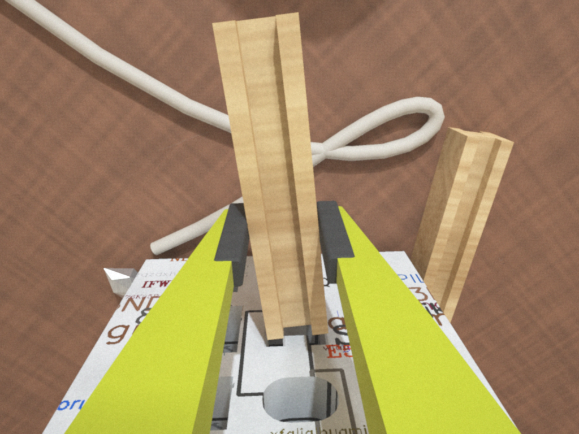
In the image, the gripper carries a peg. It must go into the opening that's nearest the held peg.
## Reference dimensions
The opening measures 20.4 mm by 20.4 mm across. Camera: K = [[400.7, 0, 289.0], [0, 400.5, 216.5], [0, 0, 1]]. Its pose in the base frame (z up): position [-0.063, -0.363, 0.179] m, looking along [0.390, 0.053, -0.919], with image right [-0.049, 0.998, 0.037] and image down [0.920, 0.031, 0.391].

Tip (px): (296, 317)
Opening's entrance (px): (294, 325)
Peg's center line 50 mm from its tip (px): (278, 181)
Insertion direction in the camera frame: [0.02, 0.92, 0.39]
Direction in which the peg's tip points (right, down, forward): [0.11, 0.90, 0.41]
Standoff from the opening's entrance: 6.2 mm
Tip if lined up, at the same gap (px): (294, 310)
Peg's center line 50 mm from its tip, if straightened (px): (295, 179)
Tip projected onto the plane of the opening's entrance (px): (296, 331)
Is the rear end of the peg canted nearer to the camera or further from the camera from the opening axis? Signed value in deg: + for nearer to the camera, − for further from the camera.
+1
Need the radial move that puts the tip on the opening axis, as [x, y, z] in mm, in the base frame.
[0.0, -0.5, -3.6]
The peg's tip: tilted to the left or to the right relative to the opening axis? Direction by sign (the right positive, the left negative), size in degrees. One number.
+6
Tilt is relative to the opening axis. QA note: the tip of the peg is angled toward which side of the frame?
Right
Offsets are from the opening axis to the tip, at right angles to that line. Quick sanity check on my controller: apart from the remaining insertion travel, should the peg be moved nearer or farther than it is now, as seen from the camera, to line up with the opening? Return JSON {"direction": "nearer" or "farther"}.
{"direction": "farther"}
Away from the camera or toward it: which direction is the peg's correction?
Away from the camera.
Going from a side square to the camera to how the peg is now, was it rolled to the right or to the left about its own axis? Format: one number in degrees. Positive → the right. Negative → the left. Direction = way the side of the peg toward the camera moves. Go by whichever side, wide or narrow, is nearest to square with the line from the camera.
-2
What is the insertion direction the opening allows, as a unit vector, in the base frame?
[1.00, 0.07, 0.00]
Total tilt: 6°
